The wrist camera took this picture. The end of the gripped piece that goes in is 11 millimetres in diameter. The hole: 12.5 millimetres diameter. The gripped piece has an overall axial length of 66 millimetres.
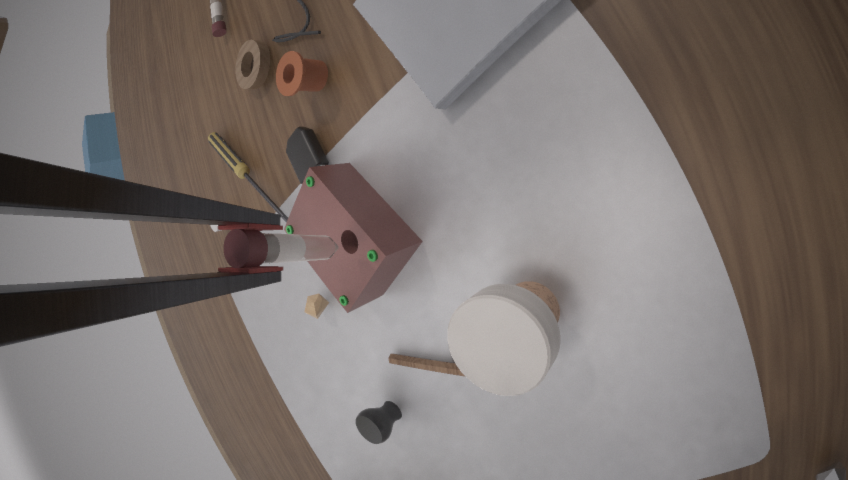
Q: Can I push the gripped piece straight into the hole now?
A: Not yet. Tilt the gripped piece's rear end 9 degrees down in the image and 20 degrees farther from the camera, pivoting on its tip. Move the gripped piece 1 mm up in the image and 3 mm farther from the camera. Then slide it straight in.
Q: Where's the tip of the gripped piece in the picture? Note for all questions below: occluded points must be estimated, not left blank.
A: (336, 247)
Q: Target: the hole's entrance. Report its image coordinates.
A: (349, 241)
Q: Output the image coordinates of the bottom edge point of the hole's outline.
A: (353, 253)
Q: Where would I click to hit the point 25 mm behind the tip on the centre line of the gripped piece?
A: (305, 247)
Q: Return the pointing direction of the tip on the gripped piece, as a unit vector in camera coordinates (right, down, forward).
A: [0.32, 0.01, 0.95]
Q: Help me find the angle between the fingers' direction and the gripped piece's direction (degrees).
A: 0
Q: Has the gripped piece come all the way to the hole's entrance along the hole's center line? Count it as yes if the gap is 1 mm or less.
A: No
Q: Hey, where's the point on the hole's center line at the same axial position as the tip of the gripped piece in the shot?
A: (332, 247)
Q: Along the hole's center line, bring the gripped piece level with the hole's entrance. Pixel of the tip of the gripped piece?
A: (353, 241)
